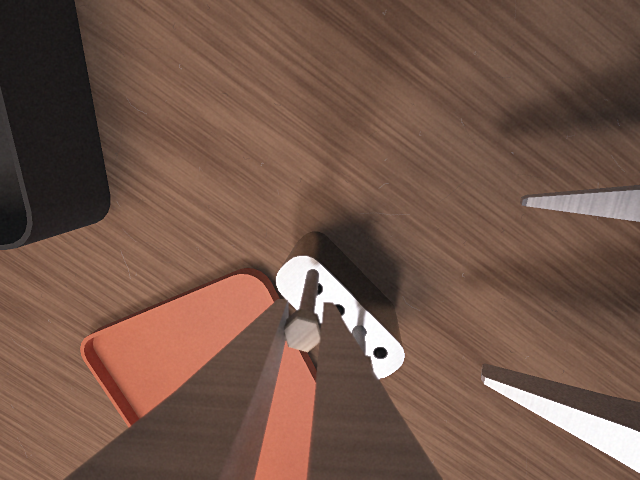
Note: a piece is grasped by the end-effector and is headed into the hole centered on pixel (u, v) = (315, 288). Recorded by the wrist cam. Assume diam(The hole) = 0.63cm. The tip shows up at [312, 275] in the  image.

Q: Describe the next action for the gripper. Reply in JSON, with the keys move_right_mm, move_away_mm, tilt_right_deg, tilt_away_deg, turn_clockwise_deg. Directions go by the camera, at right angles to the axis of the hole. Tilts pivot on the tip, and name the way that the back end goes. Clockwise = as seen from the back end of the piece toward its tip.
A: {"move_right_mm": 3.1, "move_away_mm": 9.0, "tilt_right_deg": -4, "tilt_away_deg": 1, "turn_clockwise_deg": 0}
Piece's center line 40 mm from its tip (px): [304, 321]
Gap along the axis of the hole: 7.2 mm
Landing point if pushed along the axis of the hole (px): [314, 269]
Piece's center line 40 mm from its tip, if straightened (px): [296, 320]
